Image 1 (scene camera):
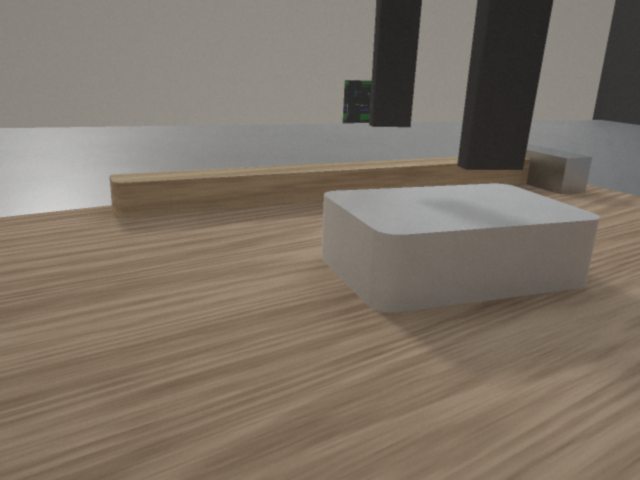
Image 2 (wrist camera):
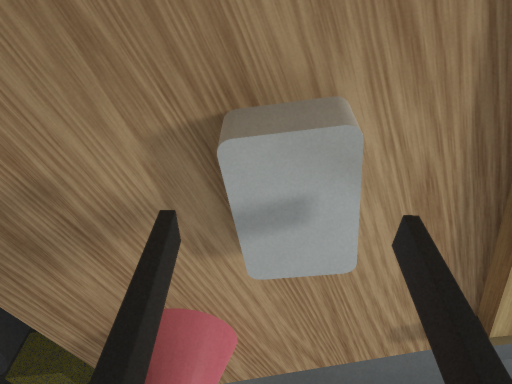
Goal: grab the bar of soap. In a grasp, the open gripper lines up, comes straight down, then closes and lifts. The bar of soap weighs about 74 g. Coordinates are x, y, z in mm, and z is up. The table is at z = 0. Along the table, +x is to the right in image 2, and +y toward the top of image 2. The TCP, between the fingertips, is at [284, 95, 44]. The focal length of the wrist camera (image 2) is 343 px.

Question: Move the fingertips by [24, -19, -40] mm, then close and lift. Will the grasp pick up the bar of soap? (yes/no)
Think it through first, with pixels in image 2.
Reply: Open fingertips: [252, 195] and [413, 198]
Their height above the table: 5 mm
Way in: a finger hits the bar of soap at [239, 234].
Answer: no

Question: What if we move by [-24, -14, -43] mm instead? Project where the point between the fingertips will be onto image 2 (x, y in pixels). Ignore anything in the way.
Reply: [229, 183]

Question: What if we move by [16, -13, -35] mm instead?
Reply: [318, 194]

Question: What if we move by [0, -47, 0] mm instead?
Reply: [281, 308]

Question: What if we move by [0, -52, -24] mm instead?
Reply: [278, 269]
